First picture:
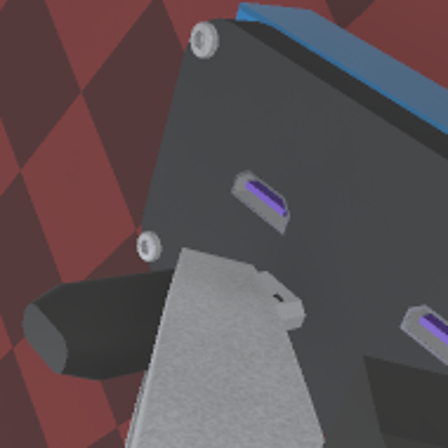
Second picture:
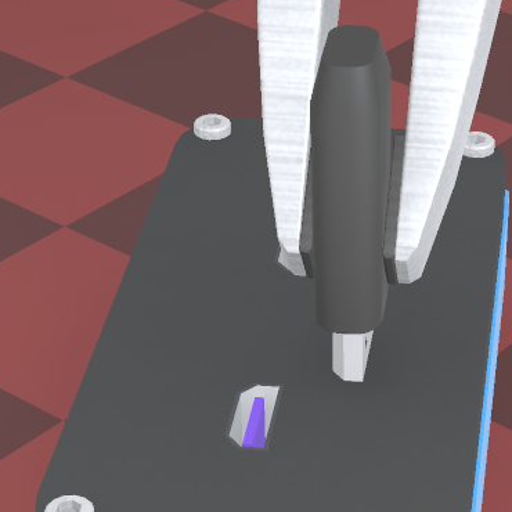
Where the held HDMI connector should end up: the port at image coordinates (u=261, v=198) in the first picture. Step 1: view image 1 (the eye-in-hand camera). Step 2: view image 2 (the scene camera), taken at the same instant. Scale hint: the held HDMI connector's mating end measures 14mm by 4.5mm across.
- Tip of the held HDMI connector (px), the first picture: (280, 295)
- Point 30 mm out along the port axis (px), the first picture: (129, 211)
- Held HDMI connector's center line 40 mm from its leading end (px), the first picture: (96, 328)
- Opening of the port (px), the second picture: (253, 415)
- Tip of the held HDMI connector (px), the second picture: (353, 354)
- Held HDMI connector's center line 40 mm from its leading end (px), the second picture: (351, 107)
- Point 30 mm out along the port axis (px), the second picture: (247, 230)
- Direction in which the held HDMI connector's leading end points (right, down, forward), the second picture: [-0.03, 0.82, 0.58]
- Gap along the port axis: 2.1 mm
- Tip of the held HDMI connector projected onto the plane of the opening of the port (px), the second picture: (353, 366)
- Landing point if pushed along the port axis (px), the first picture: (288, 294)

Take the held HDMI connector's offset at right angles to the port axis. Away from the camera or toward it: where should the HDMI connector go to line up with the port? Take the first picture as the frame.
Away from it

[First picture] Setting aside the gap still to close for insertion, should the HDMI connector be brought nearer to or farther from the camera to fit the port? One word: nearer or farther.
farther

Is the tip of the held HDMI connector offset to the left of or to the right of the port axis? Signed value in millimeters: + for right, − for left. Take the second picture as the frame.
14.2

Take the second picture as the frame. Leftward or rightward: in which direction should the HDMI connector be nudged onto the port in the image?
Leftward

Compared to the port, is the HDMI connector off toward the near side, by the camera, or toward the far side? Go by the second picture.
Toward the far side, 11.9 mm.
